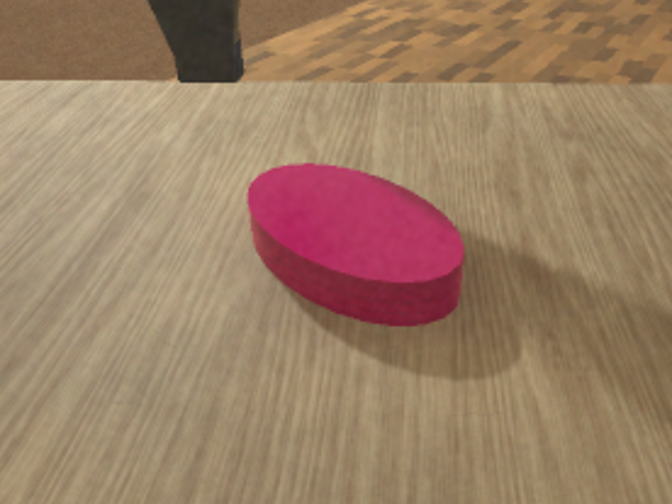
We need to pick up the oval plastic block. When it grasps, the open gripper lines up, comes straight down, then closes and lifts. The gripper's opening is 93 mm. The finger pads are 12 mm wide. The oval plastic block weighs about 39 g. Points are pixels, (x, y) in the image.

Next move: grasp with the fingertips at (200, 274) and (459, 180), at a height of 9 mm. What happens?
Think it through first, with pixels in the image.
Way in: clear.
The fingers overlap it by 5 mm from their tips.
Width at the pads: 47 mm
Once gripped, the pads press on it head-on.
Weight: about 39 g
Center of mass: (348, 234), 4 mm horizontally from the middle of where it's gripped
The pads can hold that.
Answer: It's held firmly, and lifts cleanly.
